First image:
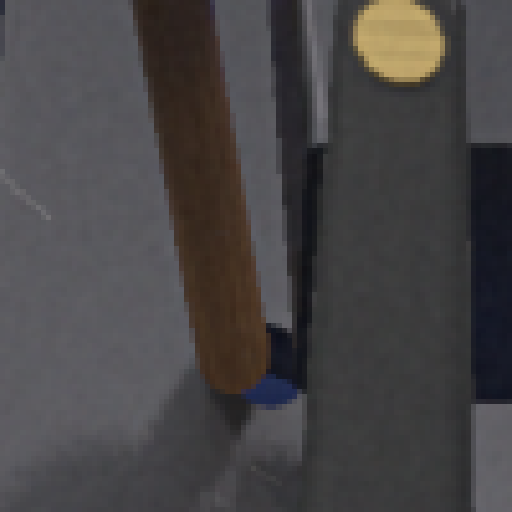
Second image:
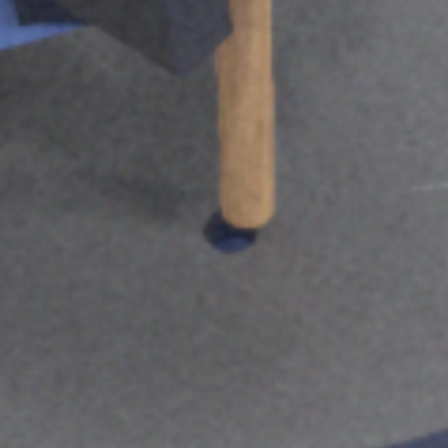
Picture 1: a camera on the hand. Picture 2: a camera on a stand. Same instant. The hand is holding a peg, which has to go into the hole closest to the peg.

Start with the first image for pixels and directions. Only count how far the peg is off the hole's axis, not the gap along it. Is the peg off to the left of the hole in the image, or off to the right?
It's off to the left.

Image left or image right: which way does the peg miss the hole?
Image left

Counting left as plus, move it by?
-2.6 mm

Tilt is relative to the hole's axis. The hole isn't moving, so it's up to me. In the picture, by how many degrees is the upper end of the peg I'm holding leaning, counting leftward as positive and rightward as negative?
5°
